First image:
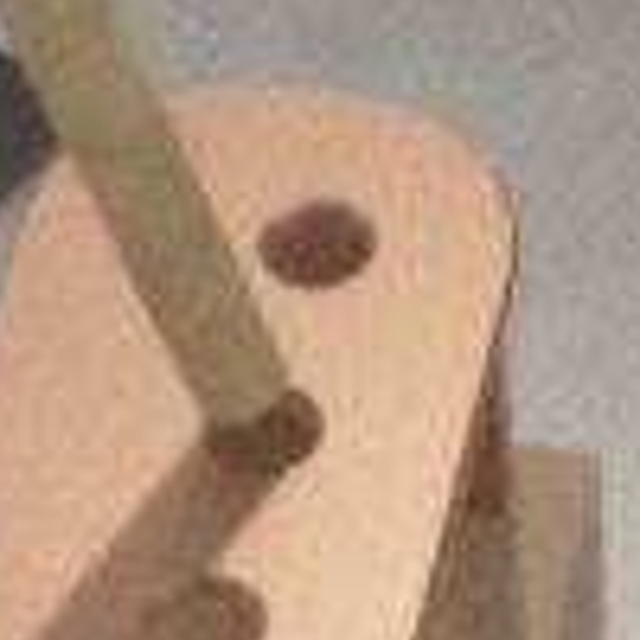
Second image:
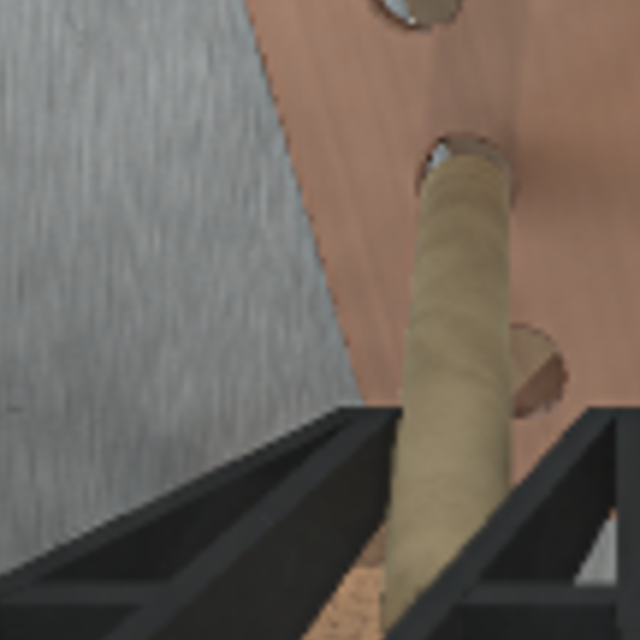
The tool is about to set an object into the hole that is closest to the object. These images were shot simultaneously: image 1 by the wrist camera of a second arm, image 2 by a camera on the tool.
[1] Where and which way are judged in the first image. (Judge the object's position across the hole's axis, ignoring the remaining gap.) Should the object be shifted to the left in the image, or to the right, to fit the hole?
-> It should be shifted to the right.

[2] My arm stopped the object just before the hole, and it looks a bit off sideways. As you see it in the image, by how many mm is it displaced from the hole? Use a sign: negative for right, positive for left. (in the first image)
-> +1 mm

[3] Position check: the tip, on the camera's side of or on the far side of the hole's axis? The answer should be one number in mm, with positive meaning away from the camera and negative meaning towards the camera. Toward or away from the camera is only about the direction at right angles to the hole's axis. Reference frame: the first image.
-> 0

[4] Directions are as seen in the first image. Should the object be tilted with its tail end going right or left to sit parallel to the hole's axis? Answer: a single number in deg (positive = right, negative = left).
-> 15

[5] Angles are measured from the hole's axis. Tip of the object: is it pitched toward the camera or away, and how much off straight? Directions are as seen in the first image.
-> Toward, 10°

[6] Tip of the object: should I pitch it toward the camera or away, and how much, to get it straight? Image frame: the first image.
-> Away, 10°
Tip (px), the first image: (247, 396)
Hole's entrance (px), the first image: (262, 428)
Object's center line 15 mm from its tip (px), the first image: (148, 196)
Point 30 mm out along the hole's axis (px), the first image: (205, 39)
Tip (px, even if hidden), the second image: (466, 192)
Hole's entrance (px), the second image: (466, 183)
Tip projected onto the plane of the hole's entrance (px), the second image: (477, 183)
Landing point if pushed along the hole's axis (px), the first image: (251, 424)

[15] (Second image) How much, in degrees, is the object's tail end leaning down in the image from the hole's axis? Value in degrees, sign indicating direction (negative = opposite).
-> 2

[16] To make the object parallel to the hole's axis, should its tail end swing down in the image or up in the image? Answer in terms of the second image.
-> Up
